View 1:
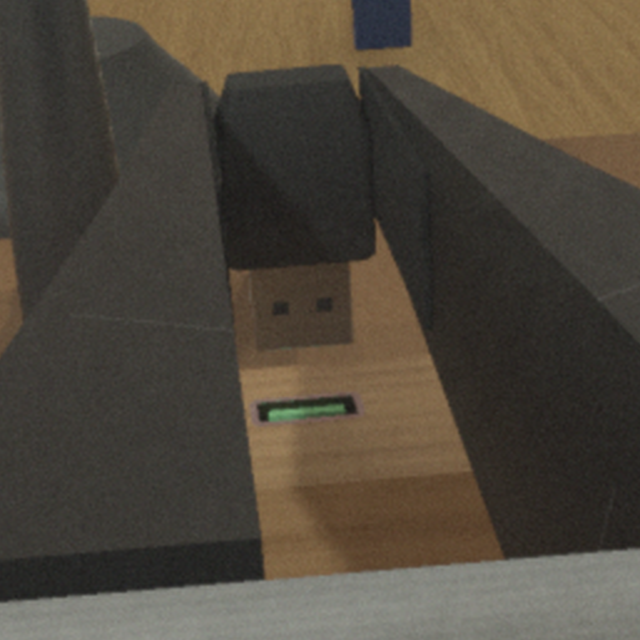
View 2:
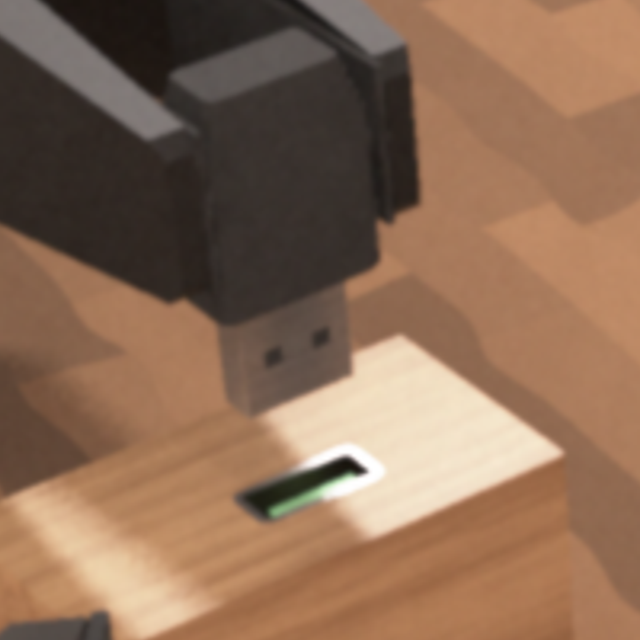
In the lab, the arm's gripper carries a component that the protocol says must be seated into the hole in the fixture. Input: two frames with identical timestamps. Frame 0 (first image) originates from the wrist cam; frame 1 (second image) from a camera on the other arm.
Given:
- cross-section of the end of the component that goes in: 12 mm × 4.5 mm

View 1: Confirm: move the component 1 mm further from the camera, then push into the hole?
Yes. It's already straight, so go ahead.
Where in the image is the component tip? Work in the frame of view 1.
(303, 340)
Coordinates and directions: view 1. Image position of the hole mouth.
(306, 408)
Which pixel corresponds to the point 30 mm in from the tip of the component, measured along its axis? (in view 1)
(288, 108)
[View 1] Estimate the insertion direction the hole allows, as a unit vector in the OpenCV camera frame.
[0.09, 0.94, 0.32]
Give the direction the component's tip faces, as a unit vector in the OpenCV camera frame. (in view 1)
[0.09, 0.94, 0.32]
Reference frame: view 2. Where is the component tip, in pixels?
(290, 389)
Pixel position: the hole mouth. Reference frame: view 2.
(307, 485)
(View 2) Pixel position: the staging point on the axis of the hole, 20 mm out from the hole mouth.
(288, 306)
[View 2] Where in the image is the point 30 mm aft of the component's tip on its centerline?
(257, 104)
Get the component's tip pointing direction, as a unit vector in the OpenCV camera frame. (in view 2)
[0.08, 0.78, 0.62]
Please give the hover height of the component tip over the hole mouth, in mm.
10 mm
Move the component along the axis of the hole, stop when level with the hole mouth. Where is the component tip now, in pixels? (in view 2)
(300, 479)
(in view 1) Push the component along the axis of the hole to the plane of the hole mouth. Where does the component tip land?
(308, 413)
